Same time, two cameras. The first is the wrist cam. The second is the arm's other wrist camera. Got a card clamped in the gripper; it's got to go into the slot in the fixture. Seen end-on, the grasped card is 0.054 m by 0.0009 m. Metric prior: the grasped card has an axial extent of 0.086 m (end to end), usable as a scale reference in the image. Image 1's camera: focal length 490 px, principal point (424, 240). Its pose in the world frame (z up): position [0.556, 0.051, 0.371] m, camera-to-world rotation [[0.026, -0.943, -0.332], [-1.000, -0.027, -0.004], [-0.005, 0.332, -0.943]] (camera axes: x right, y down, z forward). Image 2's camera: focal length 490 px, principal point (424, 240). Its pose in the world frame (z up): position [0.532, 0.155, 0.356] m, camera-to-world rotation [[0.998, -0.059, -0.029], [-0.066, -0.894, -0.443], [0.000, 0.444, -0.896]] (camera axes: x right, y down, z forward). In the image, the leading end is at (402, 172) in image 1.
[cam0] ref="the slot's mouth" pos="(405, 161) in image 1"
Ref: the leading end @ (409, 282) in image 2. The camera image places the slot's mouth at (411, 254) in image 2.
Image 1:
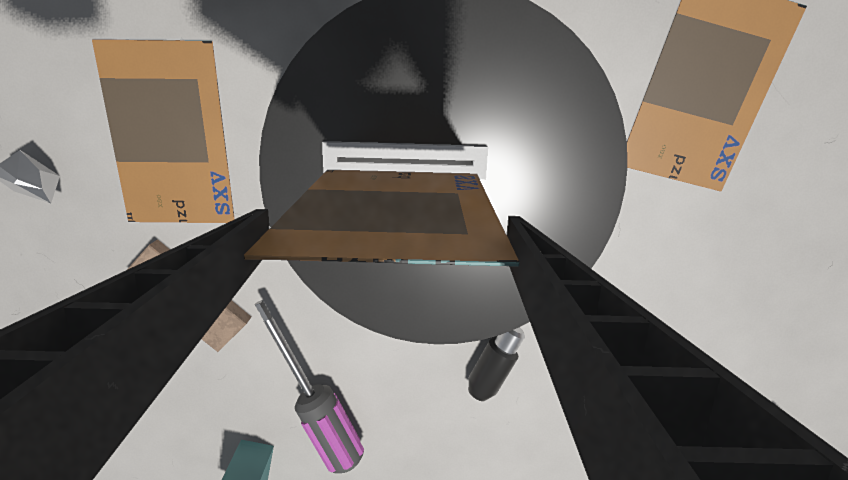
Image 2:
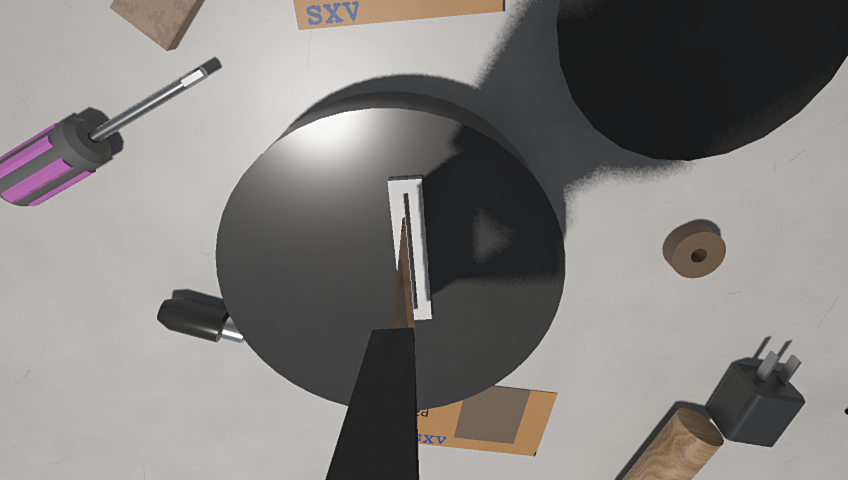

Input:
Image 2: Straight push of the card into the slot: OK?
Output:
Yes. It's lined up and straight, so push it straight in.
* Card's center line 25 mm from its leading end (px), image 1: (398, 188)
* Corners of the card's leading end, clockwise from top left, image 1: (331, 169), (473, 173), (473, 175), (331, 171)
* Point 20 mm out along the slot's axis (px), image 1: (402, 171)
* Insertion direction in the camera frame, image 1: [0.00, -0.33, 0.94]
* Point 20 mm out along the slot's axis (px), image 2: (409, 279)
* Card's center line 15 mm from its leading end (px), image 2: (408, 304)
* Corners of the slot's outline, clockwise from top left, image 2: (403, 194), (408, 194), (418, 308), (413, 308)
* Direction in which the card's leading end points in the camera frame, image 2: [0.00, -0.44, 0.90]
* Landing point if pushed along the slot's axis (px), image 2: (411, 254)
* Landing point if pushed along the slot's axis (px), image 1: (404, 161)
